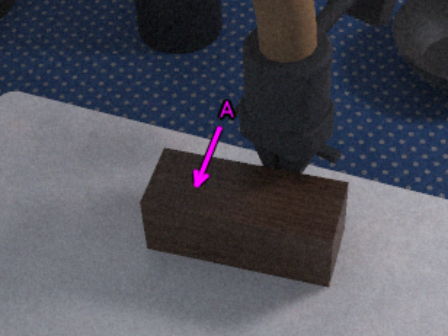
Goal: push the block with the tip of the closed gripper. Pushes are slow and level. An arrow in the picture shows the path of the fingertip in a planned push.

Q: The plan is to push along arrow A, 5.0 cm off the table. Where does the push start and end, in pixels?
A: From (219, 128) to (197, 184)

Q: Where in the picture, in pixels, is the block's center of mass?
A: (245, 216)

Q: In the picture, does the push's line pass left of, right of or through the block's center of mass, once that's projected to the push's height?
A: Left of it

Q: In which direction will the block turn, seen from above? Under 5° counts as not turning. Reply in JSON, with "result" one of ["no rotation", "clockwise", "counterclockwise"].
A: {"result": "counterclockwise"}
